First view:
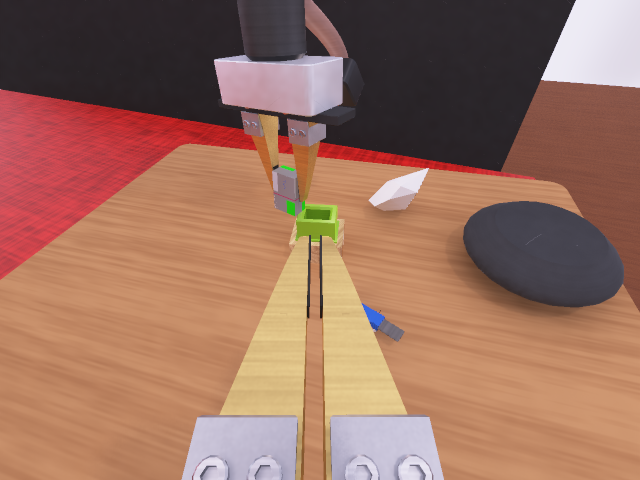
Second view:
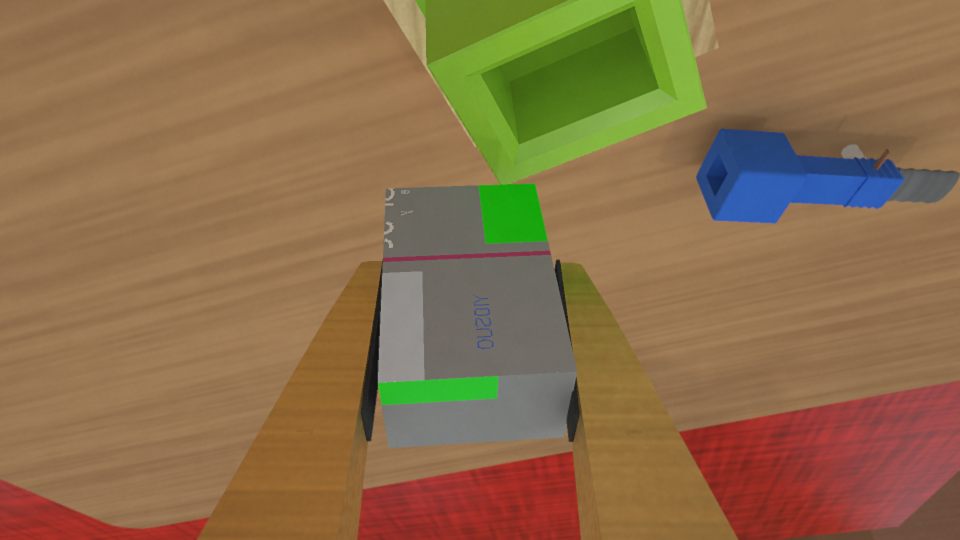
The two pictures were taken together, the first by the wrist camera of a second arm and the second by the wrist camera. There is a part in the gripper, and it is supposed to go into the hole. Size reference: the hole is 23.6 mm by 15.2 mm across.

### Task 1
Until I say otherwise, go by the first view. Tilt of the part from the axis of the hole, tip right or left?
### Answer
left
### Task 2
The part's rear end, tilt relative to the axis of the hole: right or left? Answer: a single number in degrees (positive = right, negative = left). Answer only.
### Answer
4
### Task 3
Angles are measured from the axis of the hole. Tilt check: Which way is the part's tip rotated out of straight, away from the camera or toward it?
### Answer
The tip is rotated 4° toward the camera.
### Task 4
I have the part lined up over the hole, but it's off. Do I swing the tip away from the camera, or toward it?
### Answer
Away from the camera.
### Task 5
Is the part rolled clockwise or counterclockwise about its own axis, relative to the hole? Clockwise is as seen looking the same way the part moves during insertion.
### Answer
clockwise
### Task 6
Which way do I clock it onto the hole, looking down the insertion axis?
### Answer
Counterclockwise
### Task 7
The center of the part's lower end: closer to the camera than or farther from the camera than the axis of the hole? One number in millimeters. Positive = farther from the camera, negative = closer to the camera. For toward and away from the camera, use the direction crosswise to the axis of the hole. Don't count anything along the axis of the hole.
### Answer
-3.3
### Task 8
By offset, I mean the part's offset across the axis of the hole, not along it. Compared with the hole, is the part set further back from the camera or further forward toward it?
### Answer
Further forward
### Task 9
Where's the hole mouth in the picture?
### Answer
x=317, y=212
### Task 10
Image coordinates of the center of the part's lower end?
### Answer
x=289, y=208
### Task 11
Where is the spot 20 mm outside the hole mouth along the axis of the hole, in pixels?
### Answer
x=316, y=194
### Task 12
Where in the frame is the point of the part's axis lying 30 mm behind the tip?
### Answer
x=288, y=177
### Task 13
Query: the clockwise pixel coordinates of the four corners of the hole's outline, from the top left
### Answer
x=305, y=207, x=330, y=208, x=329, y=218, x=303, y=217
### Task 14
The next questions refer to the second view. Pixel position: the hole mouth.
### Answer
x=573, y=89
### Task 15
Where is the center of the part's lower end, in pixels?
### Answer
x=461, y=221
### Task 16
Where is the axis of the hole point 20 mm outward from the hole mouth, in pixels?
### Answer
x=597, y=180
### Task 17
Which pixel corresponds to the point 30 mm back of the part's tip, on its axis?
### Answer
x=474, y=374
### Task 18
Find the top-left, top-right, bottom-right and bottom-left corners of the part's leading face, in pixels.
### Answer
x=385, y=188, x=535, y=183, x=528, y=251, x=393, y=256
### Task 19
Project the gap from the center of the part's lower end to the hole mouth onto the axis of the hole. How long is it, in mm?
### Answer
9.7 mm
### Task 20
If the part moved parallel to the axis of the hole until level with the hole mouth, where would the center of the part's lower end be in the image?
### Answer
x=458, y=180
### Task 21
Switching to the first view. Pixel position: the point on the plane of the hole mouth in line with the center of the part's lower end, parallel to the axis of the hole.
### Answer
x=290, y=217
